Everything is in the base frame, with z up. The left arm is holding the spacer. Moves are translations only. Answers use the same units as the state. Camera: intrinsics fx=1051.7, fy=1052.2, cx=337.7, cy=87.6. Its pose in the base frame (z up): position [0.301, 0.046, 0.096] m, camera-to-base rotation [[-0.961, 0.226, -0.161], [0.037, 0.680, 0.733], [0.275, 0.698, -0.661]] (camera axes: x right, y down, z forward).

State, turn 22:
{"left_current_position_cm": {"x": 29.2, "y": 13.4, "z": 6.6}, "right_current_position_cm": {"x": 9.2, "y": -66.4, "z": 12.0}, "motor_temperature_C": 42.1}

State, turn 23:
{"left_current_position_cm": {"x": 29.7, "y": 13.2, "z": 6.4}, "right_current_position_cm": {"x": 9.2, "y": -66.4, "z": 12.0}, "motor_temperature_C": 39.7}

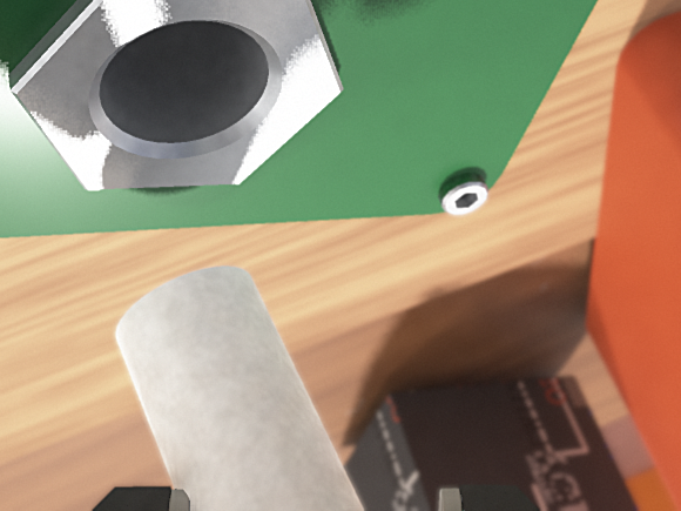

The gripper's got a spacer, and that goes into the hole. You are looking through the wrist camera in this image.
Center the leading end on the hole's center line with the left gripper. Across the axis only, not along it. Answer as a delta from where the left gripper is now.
{"x": -0.4, "y": -1.7, "z": 0.0}

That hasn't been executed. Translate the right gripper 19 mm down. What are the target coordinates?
{"x": 9.2, "y": -66.4, "z": 10.1}

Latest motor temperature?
39.7 C
